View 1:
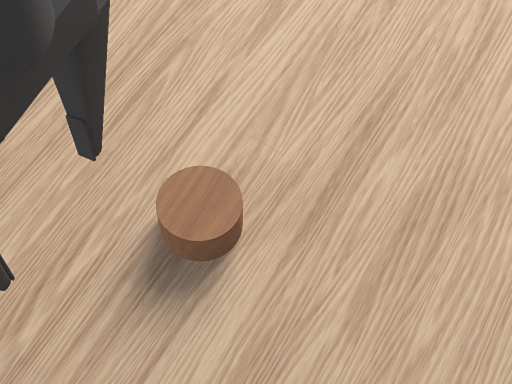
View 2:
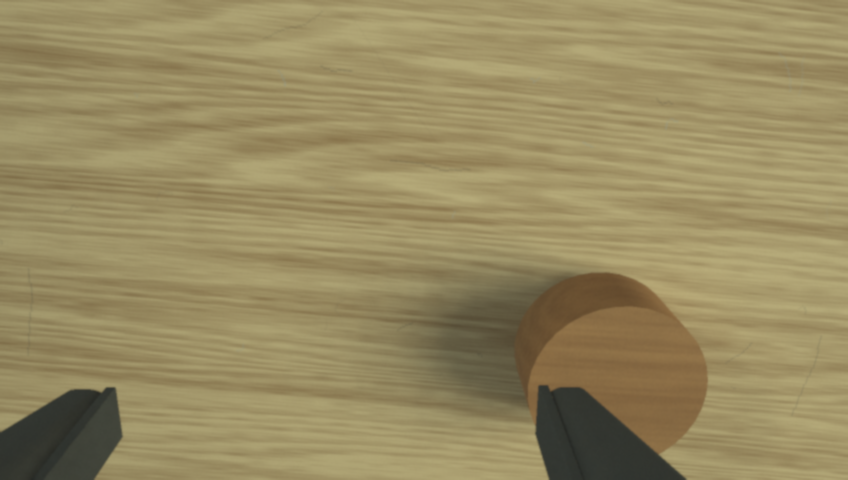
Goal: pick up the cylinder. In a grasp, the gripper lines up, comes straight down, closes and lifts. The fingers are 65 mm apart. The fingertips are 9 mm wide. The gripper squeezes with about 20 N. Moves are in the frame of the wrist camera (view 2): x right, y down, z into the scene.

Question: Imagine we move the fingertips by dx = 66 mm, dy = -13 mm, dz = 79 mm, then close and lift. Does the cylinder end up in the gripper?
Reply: No.

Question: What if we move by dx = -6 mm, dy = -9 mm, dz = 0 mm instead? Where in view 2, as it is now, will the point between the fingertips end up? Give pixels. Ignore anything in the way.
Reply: (294, 350)

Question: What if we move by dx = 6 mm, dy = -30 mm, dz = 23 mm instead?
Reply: (380, 223)
